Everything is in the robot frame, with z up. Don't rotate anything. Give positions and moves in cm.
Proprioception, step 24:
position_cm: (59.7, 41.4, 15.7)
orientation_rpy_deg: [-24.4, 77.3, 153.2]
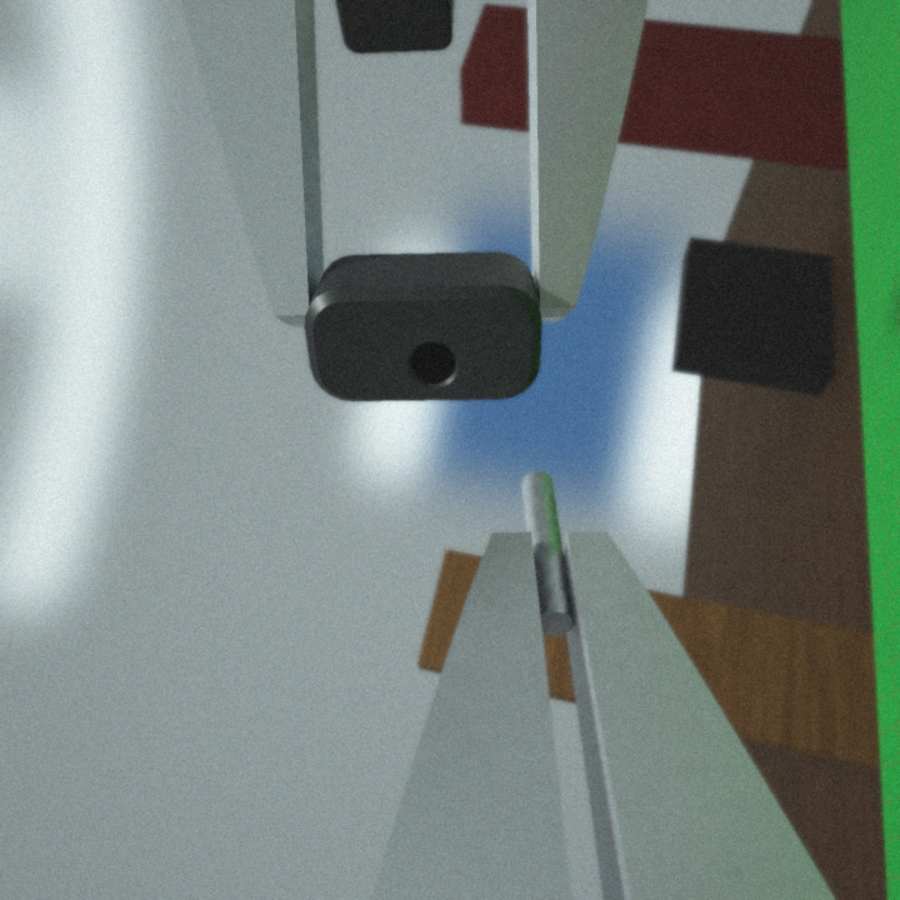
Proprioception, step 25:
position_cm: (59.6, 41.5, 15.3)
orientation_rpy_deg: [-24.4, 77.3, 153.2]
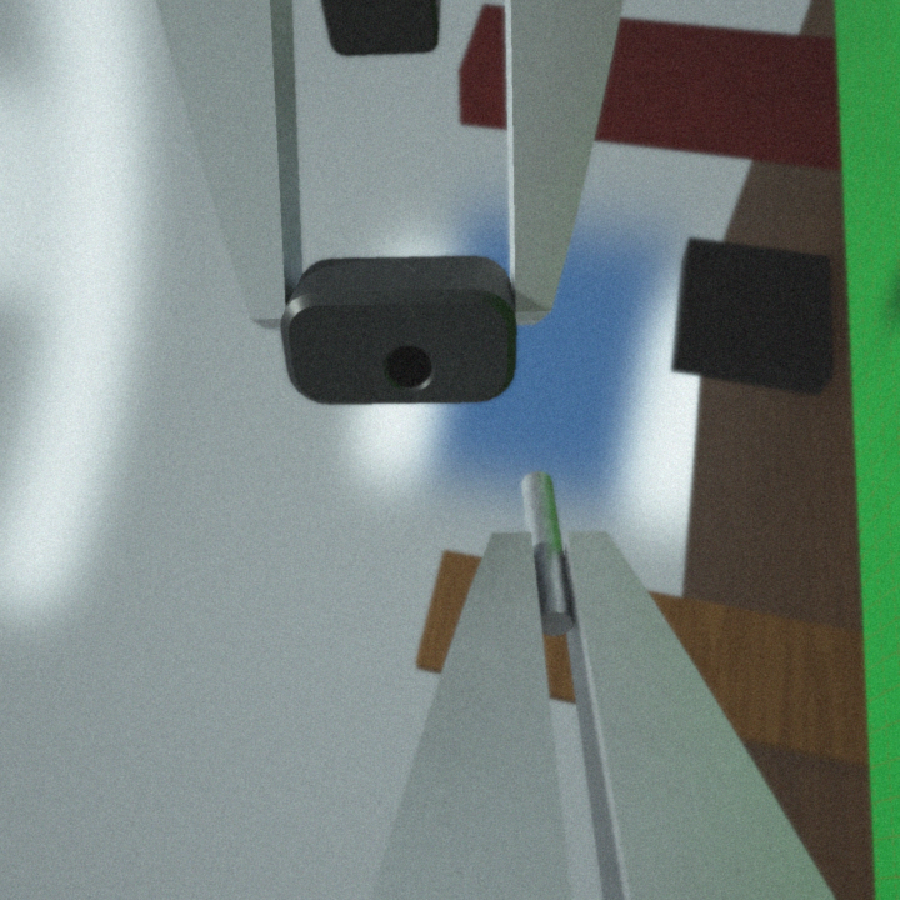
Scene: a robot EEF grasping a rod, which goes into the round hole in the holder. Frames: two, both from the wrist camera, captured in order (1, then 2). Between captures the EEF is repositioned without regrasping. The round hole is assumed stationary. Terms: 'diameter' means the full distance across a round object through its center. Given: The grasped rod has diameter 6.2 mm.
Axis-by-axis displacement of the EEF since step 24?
(-0.1, 0.1, -0.4)
